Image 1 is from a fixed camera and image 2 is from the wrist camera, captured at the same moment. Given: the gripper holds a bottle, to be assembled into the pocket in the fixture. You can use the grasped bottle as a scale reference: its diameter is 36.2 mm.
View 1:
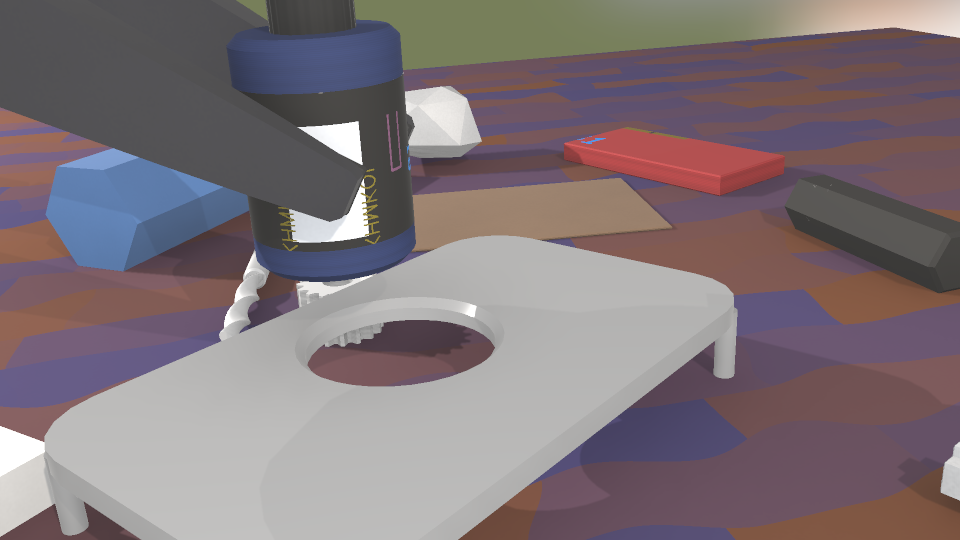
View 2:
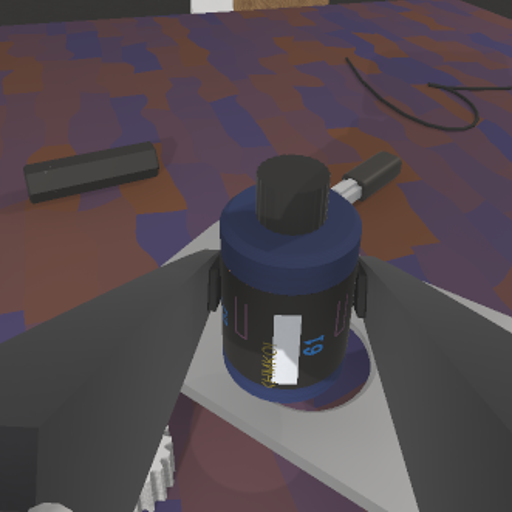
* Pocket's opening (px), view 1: (400, 337)
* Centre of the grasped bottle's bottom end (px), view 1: (337, 255)
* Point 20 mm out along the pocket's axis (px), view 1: (392, 253)
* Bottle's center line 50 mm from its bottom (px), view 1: (313, 32)
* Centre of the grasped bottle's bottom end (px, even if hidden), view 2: (284, 352)
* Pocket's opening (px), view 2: (308, 349)
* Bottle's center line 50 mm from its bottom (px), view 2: (291, 215)
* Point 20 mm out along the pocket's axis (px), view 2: (311, 305)
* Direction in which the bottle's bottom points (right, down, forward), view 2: [-0.04, 0.88, 0.47]
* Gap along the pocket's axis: 16.2 mm
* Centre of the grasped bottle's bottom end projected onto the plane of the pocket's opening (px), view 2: (282, 388)
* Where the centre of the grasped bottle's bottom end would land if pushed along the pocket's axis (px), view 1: (344, 320)
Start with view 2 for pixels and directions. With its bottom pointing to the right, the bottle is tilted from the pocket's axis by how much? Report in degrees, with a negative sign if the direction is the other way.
-0.3
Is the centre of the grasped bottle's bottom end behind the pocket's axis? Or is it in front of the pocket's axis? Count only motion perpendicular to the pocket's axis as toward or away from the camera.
In front
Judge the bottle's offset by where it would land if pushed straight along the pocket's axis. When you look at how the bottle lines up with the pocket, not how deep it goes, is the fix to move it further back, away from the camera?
Yes
